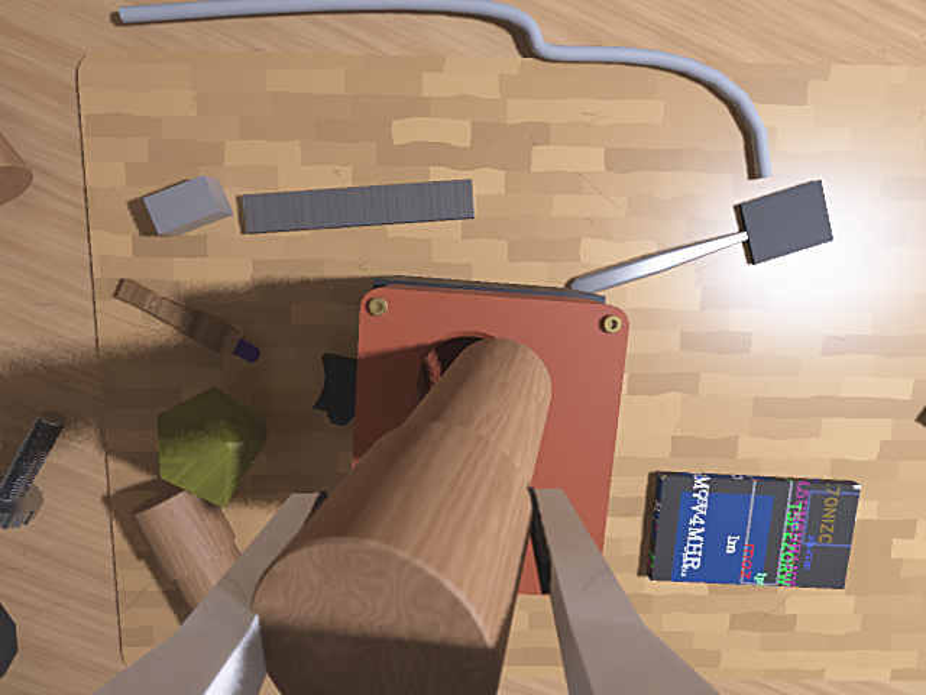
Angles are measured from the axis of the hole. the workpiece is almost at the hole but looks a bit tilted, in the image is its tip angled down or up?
its tip is angled up.
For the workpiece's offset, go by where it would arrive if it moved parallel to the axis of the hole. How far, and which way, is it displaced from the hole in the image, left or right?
10 mm right
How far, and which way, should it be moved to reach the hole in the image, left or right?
10 mm left
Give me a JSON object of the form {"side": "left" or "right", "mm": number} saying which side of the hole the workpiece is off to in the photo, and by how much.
{"side": "right", "mm": 10}
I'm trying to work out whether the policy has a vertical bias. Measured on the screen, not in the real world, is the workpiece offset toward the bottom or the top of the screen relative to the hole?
Top
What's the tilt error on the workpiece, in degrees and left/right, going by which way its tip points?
14° right
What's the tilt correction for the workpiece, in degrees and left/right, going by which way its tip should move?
14° left
